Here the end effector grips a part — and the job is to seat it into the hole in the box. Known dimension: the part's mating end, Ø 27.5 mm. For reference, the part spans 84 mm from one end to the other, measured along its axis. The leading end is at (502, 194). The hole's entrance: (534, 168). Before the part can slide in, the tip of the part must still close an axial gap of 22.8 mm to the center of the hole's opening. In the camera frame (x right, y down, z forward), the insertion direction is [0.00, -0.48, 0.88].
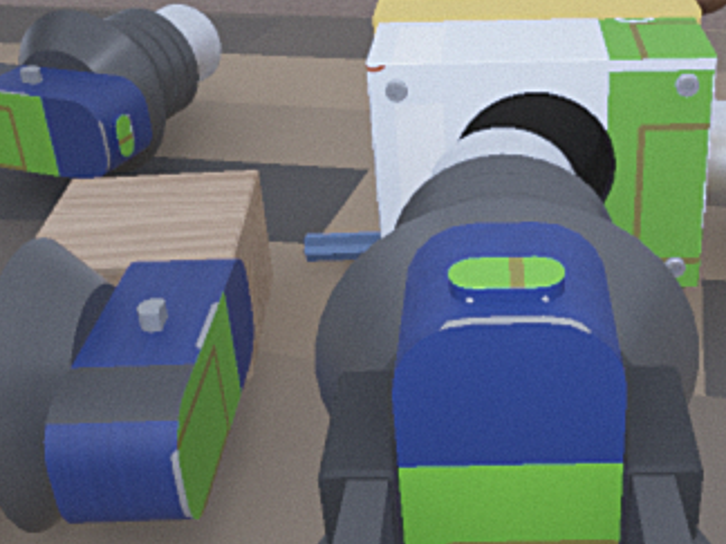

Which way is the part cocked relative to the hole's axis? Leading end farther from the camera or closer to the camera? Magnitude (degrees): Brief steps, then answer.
If it were straight, the part would be seen about 26° from end-on
It's seen about 27° from end-on
Its tail end leans 27 - 26 = 1° farther from the camera, so its leading end points closer to the camera
Final answer: Closer, 1°
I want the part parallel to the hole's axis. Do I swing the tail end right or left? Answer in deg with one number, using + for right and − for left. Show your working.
Leading end at (502, 194)
50 mm back along its center line: (506, 357)
If it were straight, that would be at (504, 353)
The difference has a component of 2.2 px right
At about 7.15 px/mm, that's 2.2 / 7.15 = 0.3 mm
Its tail end leans asin(0.3 / 50) = 0° that way
Final answer: 0
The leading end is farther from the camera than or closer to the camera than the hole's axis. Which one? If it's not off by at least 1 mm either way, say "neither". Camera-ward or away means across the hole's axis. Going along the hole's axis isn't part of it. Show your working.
Leading end at (502, 194), hole at (534, 168)
Gap along the axis ≈ 22.8 mm
Pushed straight in, it lands at (501, 144)
Its miss has a component of 25.8 px closer to the camera
Scale that way ≈ 4.52 px/mm
Offset = 25.8 / 4.52 = 5.7 mm
Final answer: Closer
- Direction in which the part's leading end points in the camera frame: [-0.01, -0.49, 0.87]
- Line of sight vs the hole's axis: 25°
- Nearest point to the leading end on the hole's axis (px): (538, 221)
